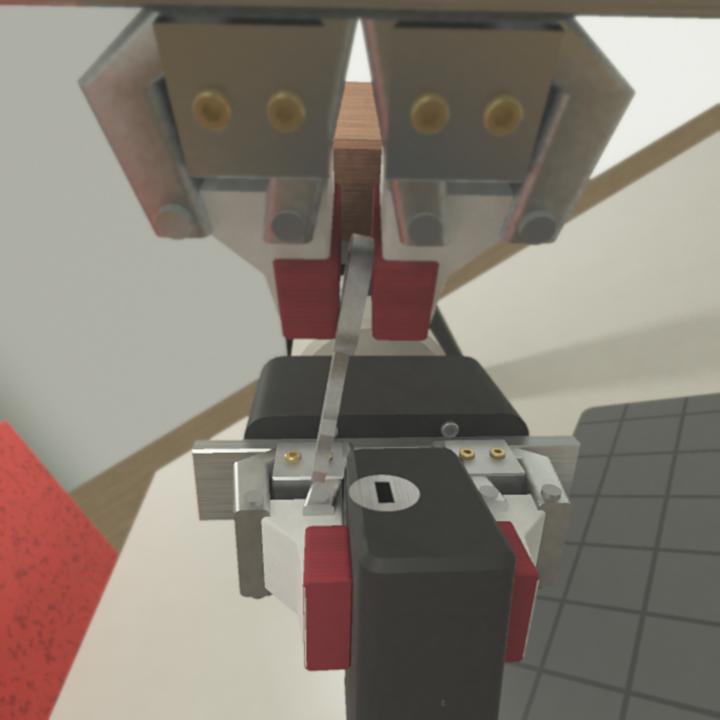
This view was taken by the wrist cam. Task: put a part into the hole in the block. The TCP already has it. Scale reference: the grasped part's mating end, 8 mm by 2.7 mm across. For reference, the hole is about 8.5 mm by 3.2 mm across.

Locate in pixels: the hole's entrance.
(384, 492)
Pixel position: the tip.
(317, 478)
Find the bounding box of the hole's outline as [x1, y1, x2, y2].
[374, 481, 395, 503]
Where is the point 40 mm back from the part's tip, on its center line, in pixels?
(356, 275)
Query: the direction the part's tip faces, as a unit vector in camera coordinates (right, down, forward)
[-0.19, 0.95, 0.24]
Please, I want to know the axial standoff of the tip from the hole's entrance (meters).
0.0033 m
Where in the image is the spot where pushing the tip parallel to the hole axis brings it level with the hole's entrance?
(317, 494)
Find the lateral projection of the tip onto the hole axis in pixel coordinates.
(384, 477)
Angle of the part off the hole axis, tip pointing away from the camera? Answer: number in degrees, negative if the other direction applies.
-1.0
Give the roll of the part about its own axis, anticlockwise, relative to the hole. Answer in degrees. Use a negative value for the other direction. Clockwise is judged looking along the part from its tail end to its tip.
-2.0
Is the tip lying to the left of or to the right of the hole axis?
Left
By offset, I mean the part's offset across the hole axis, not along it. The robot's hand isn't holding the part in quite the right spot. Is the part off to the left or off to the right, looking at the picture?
It's off to the left.
